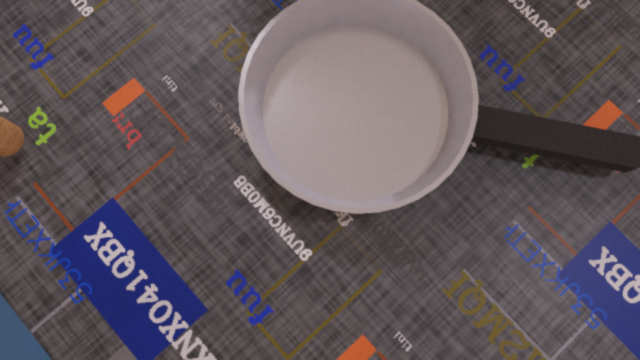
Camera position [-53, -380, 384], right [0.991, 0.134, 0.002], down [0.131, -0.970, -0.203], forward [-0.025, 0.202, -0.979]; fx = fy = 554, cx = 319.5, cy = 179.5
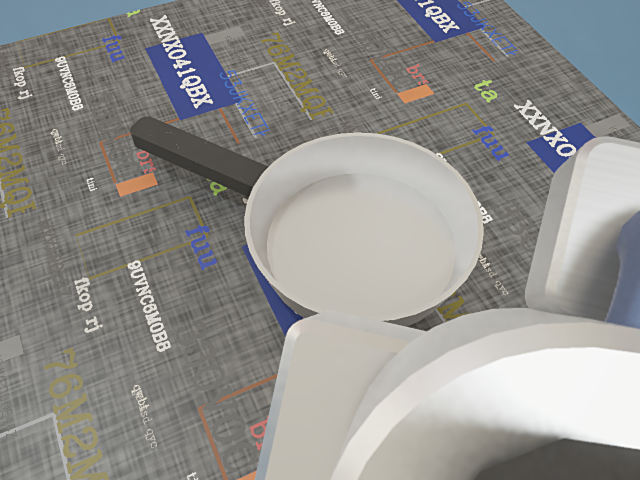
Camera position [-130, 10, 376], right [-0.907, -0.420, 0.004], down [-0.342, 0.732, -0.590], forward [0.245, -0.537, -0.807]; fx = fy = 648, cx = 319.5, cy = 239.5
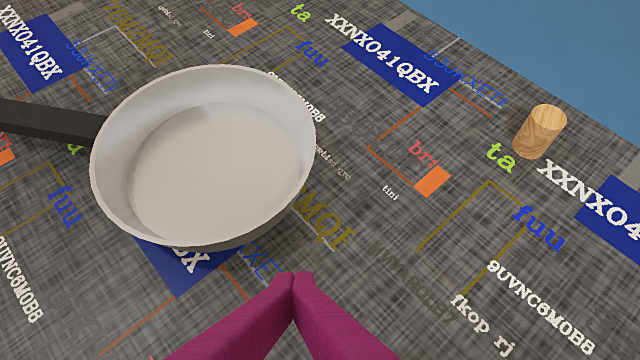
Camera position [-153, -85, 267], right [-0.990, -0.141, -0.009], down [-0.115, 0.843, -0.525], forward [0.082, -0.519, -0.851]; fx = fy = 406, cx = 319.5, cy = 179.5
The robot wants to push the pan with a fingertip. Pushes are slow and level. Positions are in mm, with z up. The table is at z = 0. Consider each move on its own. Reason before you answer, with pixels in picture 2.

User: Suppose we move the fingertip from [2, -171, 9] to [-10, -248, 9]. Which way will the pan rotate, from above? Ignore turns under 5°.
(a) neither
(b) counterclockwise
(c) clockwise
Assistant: Center of mass: [350, 233]
Path: [251, 299] to [317, 221]
Looking along the push, its line passes 26 mm left of the center of mass.
Pushing on the left turns it clockwise.
Answer: c

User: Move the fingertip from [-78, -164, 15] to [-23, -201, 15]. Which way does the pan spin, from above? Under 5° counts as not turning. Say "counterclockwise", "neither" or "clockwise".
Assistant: Center of mass: [350, 233]
Path: [360, 351] to [305, 273]
Looking along the push, its line passes 45 mm left of the center of mass.
Pushing on the left turns it clockwise.
Answer: clockwise

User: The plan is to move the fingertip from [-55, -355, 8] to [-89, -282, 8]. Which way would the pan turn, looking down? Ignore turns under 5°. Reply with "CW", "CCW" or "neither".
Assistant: Center of mass: [350, 233]
Path: [426, 143] to [437, 225]
Looking along the push, its line passes 63 mm left of the center of mass.
Pushing on the left turns it clockwise.
Answer: CW
